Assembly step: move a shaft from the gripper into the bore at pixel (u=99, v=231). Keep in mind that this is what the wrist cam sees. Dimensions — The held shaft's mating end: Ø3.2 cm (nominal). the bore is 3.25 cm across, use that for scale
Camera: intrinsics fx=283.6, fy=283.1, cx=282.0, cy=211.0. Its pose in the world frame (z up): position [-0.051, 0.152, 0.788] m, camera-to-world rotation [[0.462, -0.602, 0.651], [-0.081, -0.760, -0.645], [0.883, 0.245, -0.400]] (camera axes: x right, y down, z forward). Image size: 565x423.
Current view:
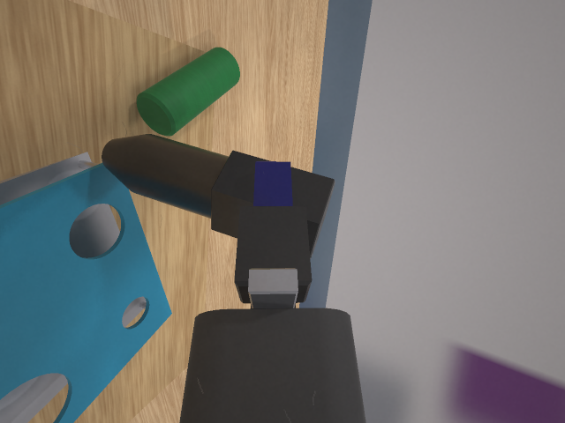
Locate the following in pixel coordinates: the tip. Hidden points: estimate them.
(115, 154)

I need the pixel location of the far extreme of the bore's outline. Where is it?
(123, 234)

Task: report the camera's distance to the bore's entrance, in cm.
19.2 cm

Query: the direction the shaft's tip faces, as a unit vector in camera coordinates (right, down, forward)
[-0.94, -0.30, 0.17]

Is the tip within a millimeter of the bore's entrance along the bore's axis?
no

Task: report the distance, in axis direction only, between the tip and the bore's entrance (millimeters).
8.6

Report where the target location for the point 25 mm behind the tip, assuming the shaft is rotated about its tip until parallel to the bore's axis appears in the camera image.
(151, 161)

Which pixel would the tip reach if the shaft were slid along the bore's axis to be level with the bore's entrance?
(104, 152)

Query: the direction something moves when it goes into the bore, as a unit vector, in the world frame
[-0.07, 0.01, -1.00]

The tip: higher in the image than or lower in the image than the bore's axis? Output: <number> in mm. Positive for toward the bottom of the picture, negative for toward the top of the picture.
-42.7

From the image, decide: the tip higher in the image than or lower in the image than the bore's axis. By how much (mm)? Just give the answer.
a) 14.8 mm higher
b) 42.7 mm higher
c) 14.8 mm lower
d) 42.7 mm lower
b

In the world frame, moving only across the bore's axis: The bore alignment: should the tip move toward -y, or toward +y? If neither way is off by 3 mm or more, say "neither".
-y

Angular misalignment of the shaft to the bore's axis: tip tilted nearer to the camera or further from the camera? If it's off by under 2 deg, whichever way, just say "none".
nearer

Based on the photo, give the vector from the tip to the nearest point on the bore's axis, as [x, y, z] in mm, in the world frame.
[-24.7, -37.0, 1.4]

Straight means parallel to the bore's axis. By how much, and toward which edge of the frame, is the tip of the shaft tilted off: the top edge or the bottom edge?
3.5° toward the top edge

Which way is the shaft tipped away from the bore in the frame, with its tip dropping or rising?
rising

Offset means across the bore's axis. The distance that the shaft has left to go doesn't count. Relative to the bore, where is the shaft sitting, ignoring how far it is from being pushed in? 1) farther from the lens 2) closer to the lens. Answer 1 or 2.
2

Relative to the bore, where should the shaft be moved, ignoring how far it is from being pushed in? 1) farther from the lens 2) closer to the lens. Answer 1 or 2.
1
